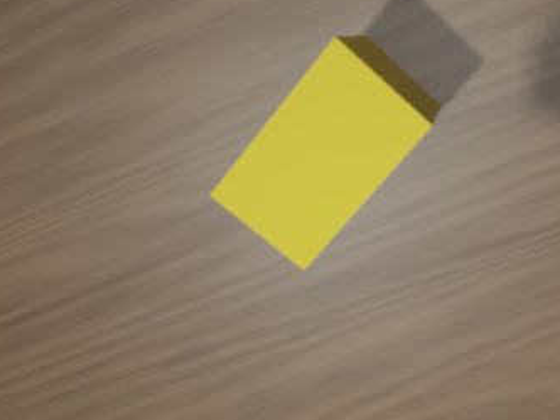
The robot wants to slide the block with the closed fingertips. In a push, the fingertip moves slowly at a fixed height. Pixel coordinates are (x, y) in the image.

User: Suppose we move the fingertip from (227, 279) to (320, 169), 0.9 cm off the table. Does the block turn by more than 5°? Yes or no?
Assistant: No
